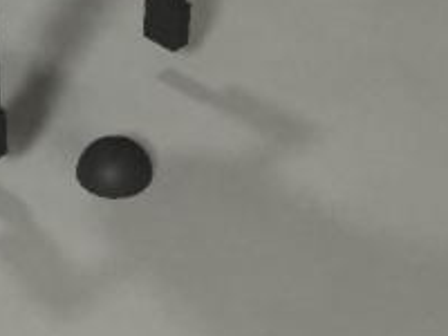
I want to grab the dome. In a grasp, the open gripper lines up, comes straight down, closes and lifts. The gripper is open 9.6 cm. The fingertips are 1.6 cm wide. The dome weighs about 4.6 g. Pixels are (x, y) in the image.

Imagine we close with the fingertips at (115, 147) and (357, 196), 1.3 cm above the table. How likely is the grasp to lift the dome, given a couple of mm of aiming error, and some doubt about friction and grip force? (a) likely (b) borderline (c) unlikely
c
